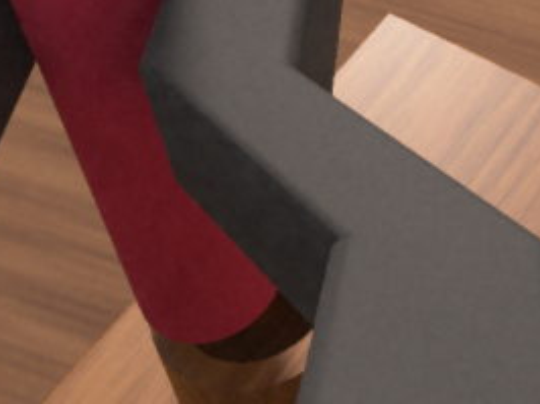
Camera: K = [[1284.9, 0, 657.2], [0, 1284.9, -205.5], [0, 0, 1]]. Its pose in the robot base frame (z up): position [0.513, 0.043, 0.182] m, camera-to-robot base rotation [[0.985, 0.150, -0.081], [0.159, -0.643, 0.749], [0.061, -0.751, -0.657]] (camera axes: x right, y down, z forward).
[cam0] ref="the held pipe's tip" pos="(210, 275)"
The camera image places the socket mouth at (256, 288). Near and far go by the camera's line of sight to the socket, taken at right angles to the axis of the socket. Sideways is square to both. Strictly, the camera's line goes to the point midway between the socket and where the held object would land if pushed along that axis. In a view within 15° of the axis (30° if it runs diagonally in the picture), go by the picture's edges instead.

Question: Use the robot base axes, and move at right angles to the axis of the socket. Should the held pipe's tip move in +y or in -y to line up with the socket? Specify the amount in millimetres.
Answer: 1.4 mm +y

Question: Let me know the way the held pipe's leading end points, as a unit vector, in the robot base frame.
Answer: [0.00, 0.00, -1.00]

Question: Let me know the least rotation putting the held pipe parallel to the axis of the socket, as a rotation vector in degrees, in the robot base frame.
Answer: [0, 0, 0]

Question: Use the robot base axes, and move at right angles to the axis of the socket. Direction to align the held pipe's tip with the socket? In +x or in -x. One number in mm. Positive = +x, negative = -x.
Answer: 3.6

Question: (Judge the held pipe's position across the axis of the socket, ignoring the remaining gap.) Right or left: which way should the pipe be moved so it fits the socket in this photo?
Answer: right

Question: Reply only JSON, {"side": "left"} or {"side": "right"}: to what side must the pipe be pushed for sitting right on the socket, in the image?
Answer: {"side": "right"}

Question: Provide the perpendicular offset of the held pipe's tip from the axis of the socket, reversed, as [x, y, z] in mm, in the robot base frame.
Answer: [3.6, 1.4, 0.0]

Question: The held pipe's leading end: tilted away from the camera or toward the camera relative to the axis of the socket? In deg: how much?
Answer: 0.0 degrees

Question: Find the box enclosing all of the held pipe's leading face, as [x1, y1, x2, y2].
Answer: [138, 213, 282, 343]

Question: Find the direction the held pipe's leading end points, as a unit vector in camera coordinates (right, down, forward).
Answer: [-0.06, 0.75, 0.66]

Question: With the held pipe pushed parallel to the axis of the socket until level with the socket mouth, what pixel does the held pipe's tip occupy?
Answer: (217, 294)

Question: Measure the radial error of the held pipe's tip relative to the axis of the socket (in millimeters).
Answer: 3.9
